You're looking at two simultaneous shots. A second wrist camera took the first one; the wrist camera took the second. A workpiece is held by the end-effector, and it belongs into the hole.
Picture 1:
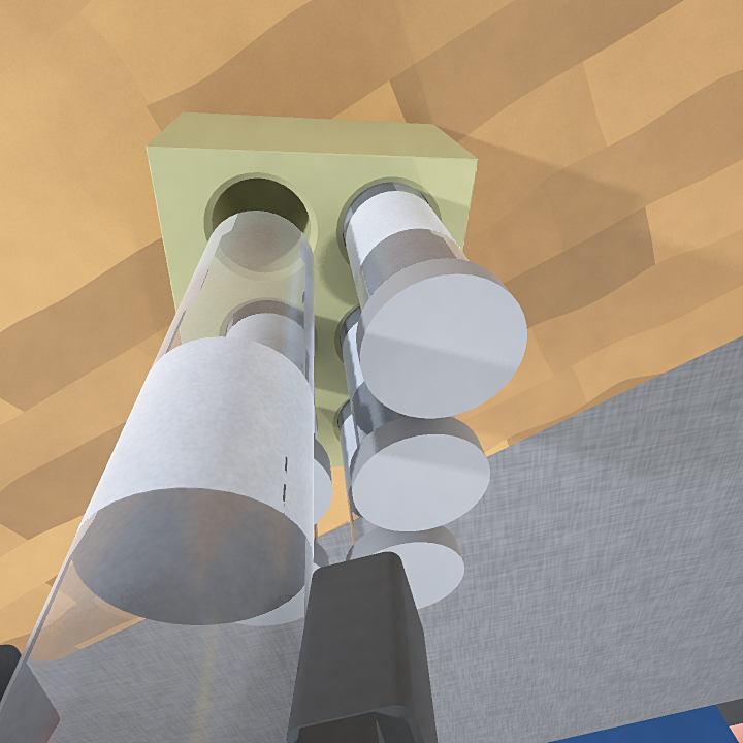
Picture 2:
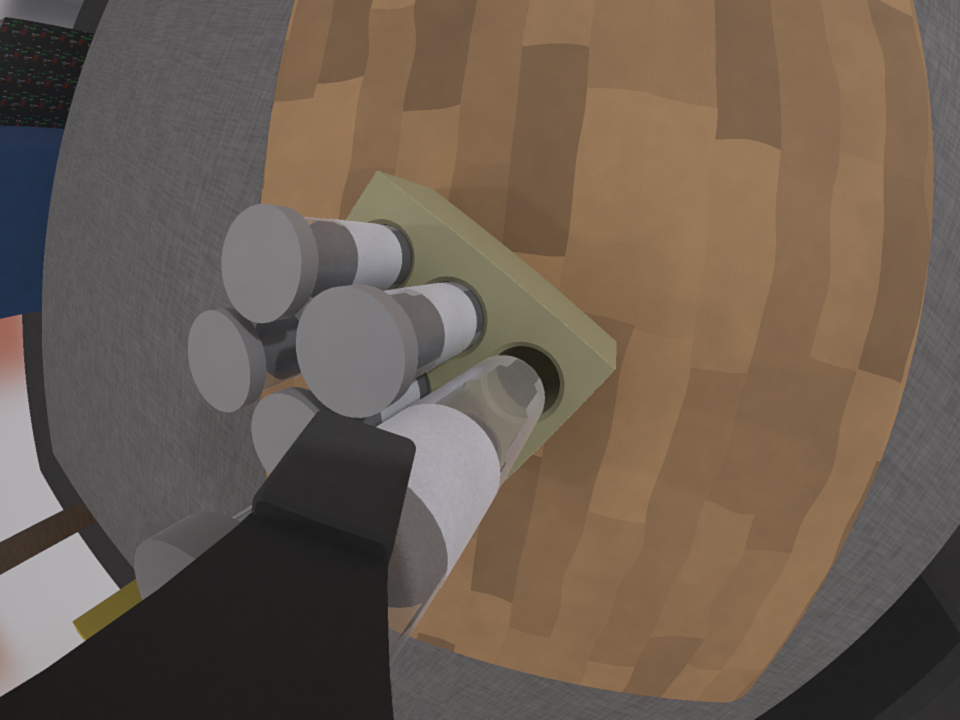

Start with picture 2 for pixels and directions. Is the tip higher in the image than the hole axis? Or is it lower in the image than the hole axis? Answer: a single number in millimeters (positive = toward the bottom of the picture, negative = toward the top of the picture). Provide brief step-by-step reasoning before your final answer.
Tip at (504, 395), hole at (521, 384)
Gap along the axis ≈ 18.0 mm
Pushed straight in, it lands at (516, 381)
Its miss has a component of 2.2 px toward the top of the picture
Scale that way ≈ 2.53 px/mm
Offset = 2.2 / 2.53 = 0.9 mm
So: -0.9
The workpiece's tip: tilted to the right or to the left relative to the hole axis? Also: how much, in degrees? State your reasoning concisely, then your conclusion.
Tip at (504, 395)
50 mm back along its center line: (454, 448)
If it were straight, that would be at (451, 455)
The difference has a component of 3.0 px to the right
At about 3.95 px/mm, that's 3.0 / 3.95 = 0.8 mm
Its tail end leans asin(0.8 / 50) = 1° that way, so its tip points to the left
So: left, 1 deg
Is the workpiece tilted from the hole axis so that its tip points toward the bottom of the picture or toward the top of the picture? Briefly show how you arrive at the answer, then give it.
Tip at (504, 395)
50 mm back along its center line: (454, 448)
If it were straight, that would be at (451, 455)
The difference has a component of 7.3 px toward the top of the picture
At about 3.77 px/mm, that's 7.3 / 3.77 = 1.9 mm
Its tail end leans asin(1.9 / 50) = 2° that way, so its tip points toward the bottom of the picture
So: down
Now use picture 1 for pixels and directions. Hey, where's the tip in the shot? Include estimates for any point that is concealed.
(261, 261)
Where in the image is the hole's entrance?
(261, 230)
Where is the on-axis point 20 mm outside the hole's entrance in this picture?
(258, 256)
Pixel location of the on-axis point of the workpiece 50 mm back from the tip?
(238, 369)
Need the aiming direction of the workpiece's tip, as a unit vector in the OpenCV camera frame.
[-0.10, -0.58, 0.81]
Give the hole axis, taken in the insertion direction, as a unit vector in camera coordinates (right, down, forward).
[-0.14, -0.57, 0.81]
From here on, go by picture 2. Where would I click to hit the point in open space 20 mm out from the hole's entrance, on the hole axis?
(508, 400)
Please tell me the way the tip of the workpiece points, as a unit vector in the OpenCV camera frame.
[0.29, -0.18, 0.94]
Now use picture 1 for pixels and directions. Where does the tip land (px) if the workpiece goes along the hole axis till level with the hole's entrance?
(264, 237)
